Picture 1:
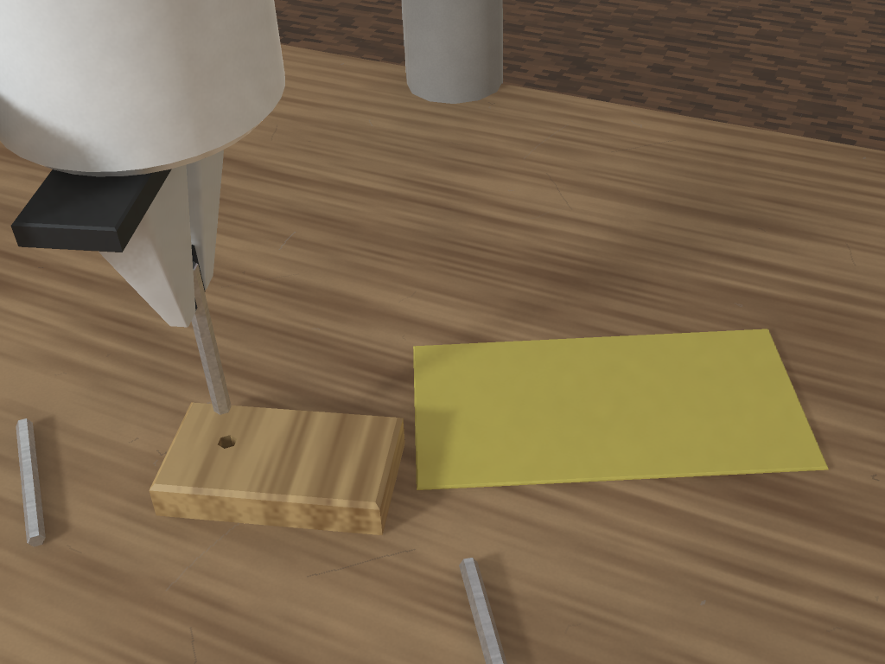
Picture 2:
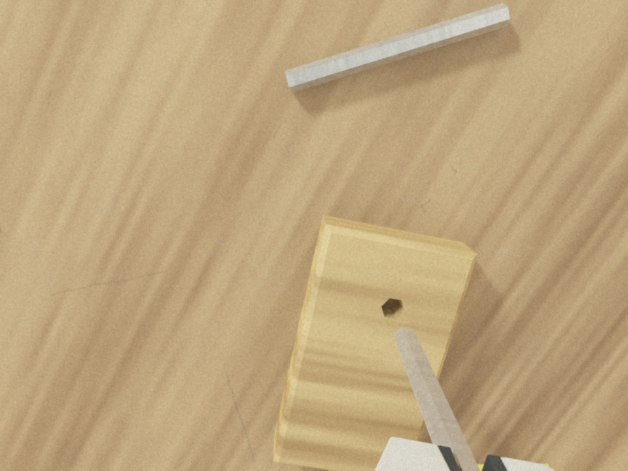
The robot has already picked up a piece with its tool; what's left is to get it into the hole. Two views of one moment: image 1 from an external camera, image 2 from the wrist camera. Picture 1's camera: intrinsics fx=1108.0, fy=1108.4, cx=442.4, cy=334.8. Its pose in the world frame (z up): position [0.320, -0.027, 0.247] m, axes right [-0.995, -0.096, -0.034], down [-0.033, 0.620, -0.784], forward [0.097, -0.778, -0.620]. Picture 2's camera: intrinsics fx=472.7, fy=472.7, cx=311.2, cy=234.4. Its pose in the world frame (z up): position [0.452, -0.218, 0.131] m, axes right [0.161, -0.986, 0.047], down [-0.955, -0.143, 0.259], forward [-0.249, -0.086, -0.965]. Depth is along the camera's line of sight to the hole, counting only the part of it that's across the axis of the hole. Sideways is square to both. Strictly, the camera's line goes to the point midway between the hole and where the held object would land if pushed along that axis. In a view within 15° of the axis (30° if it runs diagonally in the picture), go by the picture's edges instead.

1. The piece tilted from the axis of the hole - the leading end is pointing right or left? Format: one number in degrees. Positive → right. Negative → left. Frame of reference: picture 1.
1
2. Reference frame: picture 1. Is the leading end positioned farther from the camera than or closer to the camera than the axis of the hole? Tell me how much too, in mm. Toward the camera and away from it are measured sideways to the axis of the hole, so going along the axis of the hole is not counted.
Closer, 0.3 mm
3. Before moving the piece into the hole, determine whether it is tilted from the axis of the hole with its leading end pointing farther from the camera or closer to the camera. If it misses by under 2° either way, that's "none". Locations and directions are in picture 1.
Farther
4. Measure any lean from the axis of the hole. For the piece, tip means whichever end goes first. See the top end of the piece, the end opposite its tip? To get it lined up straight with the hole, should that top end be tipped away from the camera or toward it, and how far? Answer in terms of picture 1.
Away from the camera, 2 degrees.
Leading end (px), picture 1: (222, 409)
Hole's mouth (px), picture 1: (227, 441)
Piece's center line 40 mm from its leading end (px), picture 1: (196, 298)
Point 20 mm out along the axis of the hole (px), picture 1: (216, 389)
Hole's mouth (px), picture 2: (392, 308)
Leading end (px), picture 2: (404, 336)
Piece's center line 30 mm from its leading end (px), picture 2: (442, 428)
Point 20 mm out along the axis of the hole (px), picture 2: (414, 350)
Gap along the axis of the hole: 12.6 mm
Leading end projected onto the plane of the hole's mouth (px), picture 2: (392, 311)
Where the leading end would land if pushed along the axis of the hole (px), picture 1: (229, 442)
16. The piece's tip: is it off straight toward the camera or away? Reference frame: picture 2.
Away, by 2°.
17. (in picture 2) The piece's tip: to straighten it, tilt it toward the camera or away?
Toward, by 2°.
